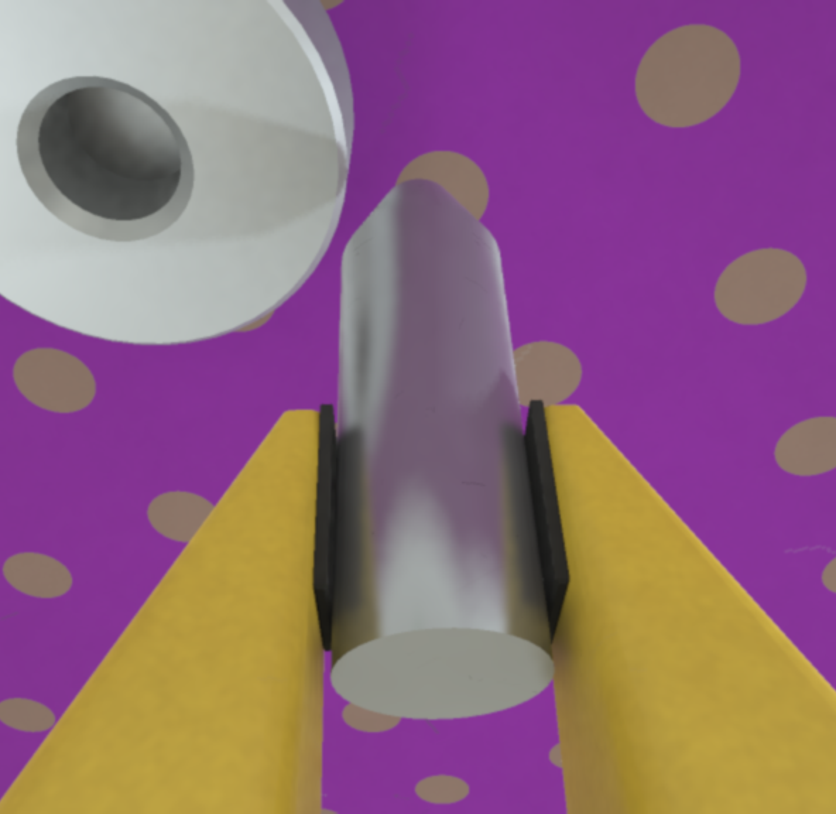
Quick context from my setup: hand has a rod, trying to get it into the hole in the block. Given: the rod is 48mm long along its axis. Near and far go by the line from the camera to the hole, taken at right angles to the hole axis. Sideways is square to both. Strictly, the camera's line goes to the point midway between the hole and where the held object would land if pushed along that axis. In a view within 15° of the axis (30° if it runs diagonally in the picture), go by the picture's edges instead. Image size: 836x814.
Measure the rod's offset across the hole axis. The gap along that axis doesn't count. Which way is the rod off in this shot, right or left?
It's off to the right.
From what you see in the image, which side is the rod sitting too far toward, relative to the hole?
The right
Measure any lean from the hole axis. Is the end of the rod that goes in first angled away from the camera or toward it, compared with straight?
toward
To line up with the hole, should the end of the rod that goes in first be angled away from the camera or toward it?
away
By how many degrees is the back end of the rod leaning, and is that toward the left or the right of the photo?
6.6°, toward the right.
